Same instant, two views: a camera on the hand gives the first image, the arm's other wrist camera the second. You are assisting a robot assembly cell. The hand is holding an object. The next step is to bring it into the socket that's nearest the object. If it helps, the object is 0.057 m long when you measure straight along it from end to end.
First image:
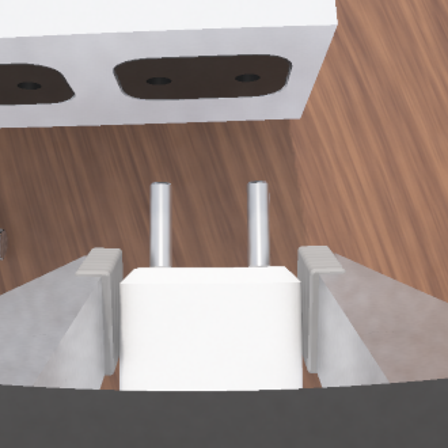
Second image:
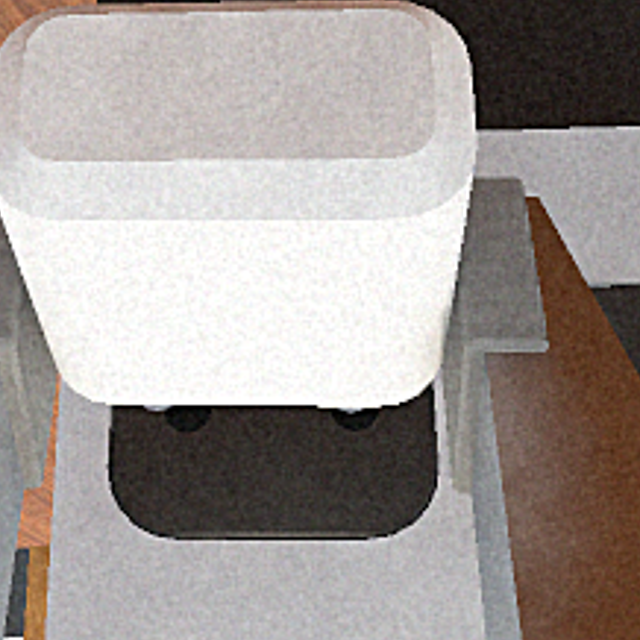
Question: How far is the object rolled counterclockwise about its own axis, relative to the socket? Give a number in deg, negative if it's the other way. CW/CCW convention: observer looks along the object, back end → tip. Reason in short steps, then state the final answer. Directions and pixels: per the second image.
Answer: Across its tip, its midline runs from (137, 391) to (371, 392)
Matched to the socket, that would run from (137, 392) to (371, 391)
So it's rolled about 1° clockwise
Answer: -1

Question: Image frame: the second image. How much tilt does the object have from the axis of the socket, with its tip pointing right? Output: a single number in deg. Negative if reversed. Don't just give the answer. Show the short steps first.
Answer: Tip at (253, 392)
50 mm back along its center line: (229, 134)
If it were straight, that would be at (215, 149)
The difference has a component of 15.4 px right
At about 13.82 px/mm, that's 15.4 / 13.82 = 1.1 mm
Its back end leans asin(1.1 / 50) = 1° that way, so its tip points left
Answer: -1

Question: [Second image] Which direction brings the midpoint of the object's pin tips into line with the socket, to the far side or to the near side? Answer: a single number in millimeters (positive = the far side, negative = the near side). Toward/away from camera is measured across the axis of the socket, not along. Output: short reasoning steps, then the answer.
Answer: The second image: tip at (253, 392), socket at (270, 408)
The first image: tip at (209, 182), socket at (203, 79)
Let g be the gap along the axis, d the offset away from the second image's camera, and s the offset to the right in the second image
s ≈ -1.5 mm
In the second image it looks 1.8 mm out along the axis: 0.34 g + 0.94 d + 0.01 s = 1.8
In the first image it looks 20.2 mm out along the axis: 0.95 g + 0.31 d + 0.04 s = 20.2
Solving: g = 23.5 mm, d = -6.6 mm
Answer: 6.6

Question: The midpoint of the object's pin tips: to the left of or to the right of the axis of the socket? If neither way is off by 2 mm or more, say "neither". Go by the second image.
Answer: neither

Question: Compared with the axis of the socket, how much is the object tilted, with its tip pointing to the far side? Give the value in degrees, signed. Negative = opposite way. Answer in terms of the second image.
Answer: -1

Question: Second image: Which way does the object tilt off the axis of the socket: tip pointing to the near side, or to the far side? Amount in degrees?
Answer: 1° to the near side
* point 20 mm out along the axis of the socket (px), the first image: (206, 171)
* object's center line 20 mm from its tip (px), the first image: (210, 284)
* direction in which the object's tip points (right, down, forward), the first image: [0.00, -0.96, 0.28]
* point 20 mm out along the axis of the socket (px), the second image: (261, 342)
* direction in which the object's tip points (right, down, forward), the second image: [0.10, 0.54, 0.84]
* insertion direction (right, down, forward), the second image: [0.12, 0.52, 0.85]
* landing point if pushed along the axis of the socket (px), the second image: (265, 465)
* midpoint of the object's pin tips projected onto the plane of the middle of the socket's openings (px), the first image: (205, 69)

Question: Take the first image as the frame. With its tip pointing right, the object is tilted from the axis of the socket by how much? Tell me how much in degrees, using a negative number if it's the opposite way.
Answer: 1
